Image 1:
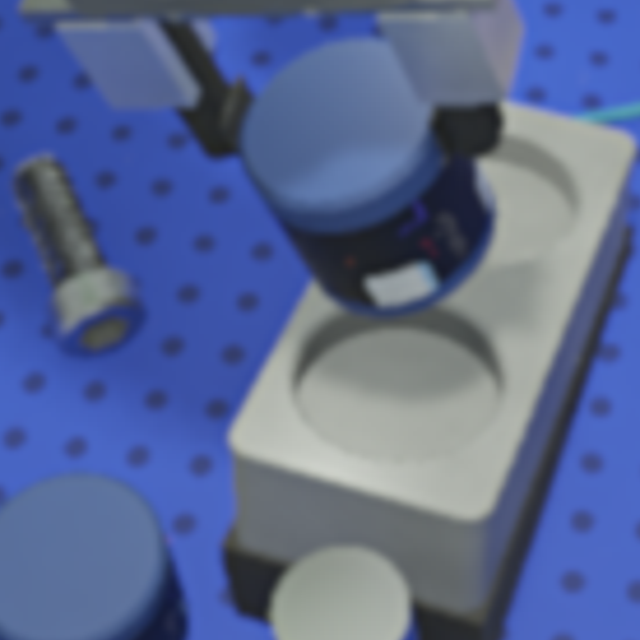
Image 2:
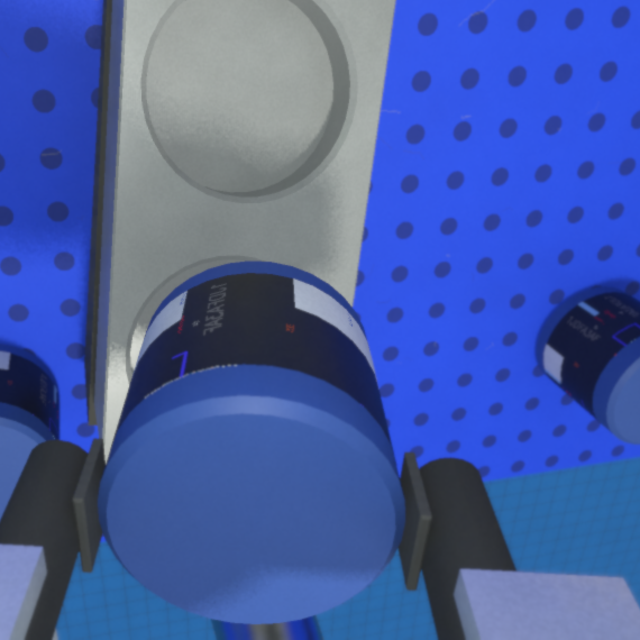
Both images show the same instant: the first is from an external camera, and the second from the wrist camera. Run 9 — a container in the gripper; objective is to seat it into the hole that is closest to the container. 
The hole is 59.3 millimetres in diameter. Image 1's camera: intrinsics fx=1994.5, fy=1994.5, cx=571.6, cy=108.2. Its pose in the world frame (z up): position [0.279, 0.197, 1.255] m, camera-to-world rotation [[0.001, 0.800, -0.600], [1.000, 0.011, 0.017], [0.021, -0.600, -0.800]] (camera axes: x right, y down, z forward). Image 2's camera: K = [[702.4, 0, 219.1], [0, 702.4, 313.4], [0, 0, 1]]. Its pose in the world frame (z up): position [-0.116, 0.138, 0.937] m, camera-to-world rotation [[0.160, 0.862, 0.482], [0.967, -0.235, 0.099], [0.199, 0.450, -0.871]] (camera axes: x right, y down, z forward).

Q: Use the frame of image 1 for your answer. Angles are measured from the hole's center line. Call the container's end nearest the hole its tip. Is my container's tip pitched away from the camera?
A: Yes.
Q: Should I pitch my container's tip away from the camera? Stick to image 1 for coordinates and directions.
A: No.
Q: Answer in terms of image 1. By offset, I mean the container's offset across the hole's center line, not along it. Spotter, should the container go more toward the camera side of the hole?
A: Yes
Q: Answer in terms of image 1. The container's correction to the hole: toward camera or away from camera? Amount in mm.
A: Toward camera, 14.2 mm.
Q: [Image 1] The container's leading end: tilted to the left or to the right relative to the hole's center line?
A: right
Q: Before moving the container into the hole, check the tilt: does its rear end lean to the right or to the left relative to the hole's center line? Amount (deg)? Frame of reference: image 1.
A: left, 18.7°
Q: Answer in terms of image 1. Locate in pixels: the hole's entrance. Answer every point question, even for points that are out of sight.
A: (399, 374)
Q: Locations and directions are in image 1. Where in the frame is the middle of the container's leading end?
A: (404, 235)
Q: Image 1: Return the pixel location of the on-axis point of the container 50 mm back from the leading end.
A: (344, 129)
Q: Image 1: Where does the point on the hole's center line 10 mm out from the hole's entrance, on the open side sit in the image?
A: (400, 351)
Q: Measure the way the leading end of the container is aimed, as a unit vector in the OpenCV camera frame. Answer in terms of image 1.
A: [0.24, 0.59, 0.77]
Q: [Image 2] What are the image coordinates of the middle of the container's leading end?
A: (255, 359)
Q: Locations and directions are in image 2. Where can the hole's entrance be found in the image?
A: (227, 355)
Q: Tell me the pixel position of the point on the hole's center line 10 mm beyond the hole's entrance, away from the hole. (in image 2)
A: (235, 366)
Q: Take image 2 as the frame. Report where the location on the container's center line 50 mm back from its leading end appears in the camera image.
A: (249, 507)
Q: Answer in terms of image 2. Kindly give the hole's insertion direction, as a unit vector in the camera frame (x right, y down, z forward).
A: [-0.22, -0.27, 0.94]
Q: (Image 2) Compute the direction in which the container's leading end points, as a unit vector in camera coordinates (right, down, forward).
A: [0.06, -0.49, 0.87]
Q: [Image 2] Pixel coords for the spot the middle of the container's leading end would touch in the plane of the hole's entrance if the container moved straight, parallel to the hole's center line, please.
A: (217, 312)
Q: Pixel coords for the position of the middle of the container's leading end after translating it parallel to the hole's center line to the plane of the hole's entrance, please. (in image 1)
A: (401, 336)
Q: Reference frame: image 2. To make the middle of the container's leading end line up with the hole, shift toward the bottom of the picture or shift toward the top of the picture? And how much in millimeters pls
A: down, 13.8 mm
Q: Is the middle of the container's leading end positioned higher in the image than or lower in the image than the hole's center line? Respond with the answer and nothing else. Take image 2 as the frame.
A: higher
